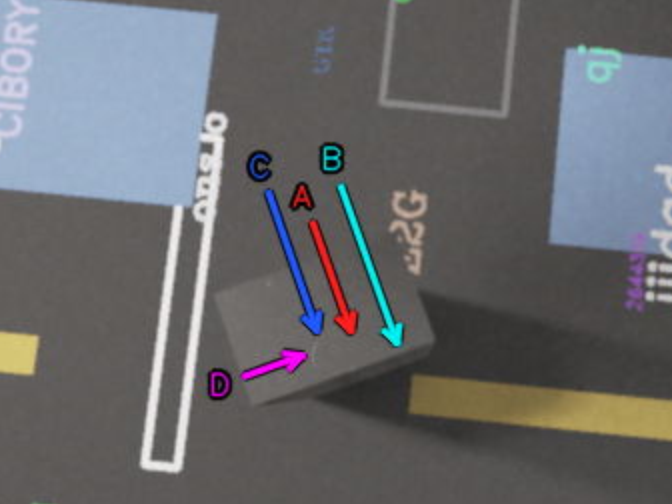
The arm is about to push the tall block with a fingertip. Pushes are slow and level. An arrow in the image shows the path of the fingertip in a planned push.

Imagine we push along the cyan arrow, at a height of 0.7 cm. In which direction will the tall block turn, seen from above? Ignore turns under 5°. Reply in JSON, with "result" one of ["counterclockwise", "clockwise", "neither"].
{"result": "clockwise"}
